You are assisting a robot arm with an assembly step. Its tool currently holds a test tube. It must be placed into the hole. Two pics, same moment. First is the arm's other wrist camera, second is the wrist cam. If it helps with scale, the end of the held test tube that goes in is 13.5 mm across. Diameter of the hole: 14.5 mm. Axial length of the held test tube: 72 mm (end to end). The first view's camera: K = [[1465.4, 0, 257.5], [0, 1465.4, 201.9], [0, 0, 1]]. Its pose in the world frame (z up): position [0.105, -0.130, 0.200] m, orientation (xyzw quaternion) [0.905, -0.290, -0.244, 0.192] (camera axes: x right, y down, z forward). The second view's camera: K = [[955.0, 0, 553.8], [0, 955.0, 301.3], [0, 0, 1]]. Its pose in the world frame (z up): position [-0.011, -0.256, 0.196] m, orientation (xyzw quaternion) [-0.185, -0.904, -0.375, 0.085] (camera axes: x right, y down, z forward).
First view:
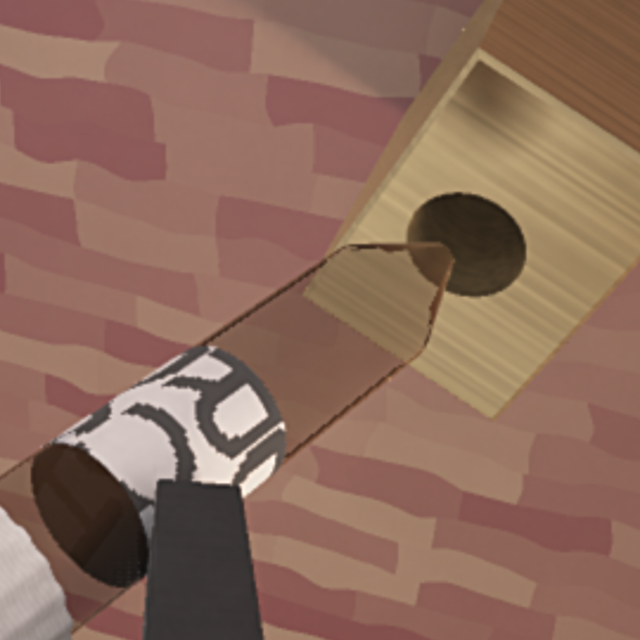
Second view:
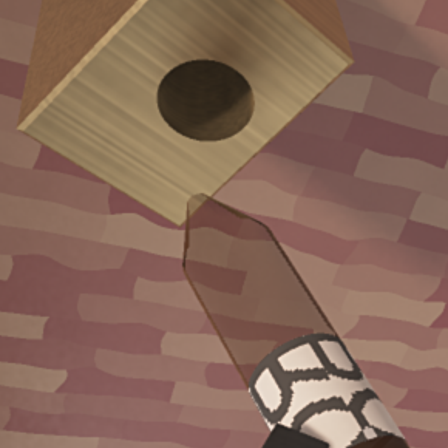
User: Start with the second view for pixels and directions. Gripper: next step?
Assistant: Swing the test tube's tail end 19° left and 7° toward the camera, pivoting on its leading end. Move the test tube 2.1 mm right and 8.0 mm toward the camera. Then guide it straight in.
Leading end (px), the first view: x=440, y=257
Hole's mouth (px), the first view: x=465, y=245
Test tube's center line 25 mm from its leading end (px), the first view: x=297, y=361
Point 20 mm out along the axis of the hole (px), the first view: x=425, y=341
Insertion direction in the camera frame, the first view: [0.33, -0.49, 0.81]
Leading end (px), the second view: x=198, y=202
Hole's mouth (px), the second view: x=206, y=101
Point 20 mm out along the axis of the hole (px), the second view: x=211, y=172
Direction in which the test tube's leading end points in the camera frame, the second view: [-0.55, -0.68, 0.49]
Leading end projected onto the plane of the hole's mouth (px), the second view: x=195, y=145
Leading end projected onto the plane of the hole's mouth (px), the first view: x=471, y=185
